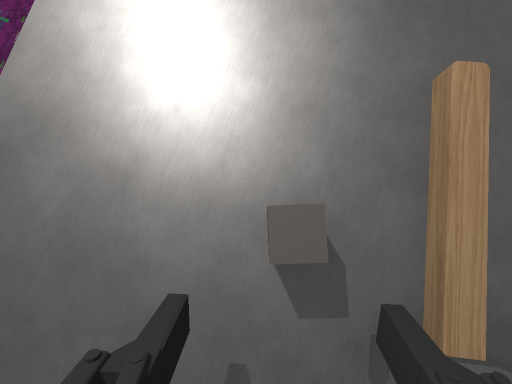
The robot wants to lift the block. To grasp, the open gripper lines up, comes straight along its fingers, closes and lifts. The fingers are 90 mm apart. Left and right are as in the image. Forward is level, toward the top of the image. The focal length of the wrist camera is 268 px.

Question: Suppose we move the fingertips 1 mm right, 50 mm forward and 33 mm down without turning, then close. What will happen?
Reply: It's held firmly, and lifts cleanly.
